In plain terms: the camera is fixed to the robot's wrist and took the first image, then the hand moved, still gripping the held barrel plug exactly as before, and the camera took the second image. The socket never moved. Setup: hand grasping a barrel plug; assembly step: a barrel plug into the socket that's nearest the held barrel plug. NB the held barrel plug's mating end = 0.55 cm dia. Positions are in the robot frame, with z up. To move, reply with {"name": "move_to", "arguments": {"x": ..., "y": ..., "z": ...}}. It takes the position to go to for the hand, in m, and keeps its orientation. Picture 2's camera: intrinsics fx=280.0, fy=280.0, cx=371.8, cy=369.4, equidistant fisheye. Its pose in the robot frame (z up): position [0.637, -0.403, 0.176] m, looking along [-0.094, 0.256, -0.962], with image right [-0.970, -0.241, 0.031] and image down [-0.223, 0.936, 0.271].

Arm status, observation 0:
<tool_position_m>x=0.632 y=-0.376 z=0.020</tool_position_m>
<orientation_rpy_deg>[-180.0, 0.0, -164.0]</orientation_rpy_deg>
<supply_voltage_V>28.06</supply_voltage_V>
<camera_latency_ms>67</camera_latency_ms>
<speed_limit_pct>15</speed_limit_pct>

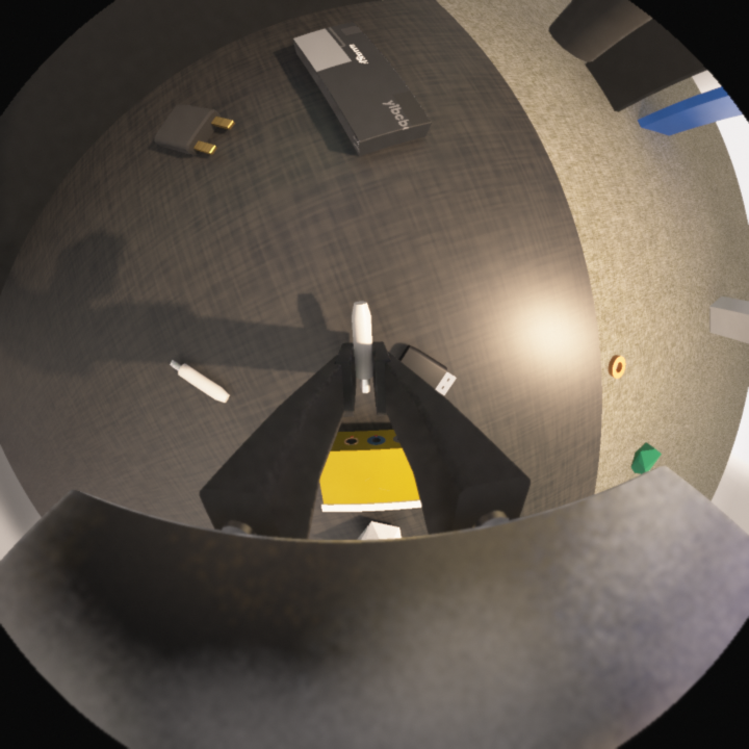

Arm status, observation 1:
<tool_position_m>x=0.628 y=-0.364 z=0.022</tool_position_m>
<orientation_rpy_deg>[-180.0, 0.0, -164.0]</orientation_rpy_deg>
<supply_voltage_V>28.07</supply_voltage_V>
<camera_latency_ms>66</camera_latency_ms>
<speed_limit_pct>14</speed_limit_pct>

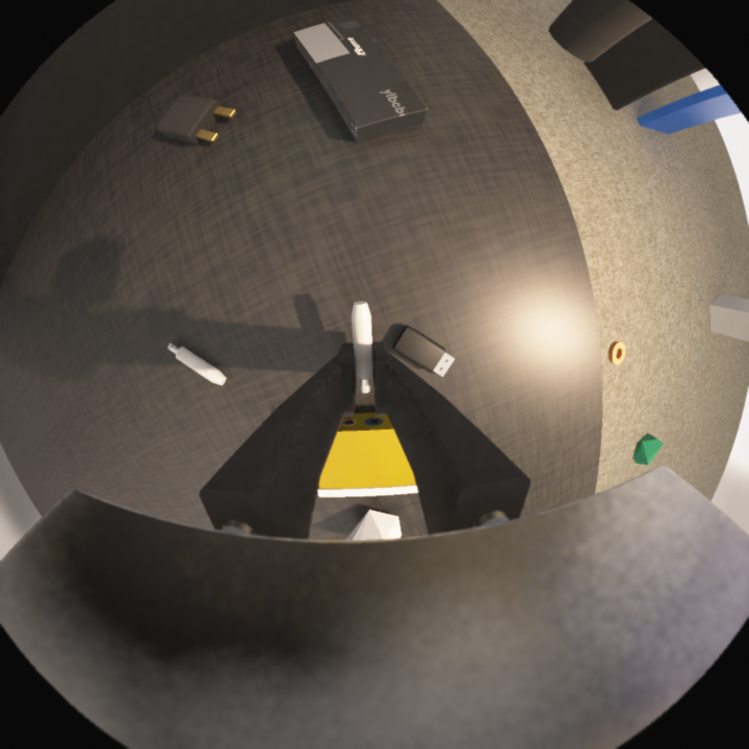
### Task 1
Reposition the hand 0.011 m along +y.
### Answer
{"name": "move_to", "arguments": {"x": 0.628, "y": -0.353, "z": 0.022}}
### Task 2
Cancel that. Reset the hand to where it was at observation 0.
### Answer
{"name": "move_to", "arguments": {"x": 0.632, "y": -0.376, "z": 0.020}}
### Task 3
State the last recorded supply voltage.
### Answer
28.07 V
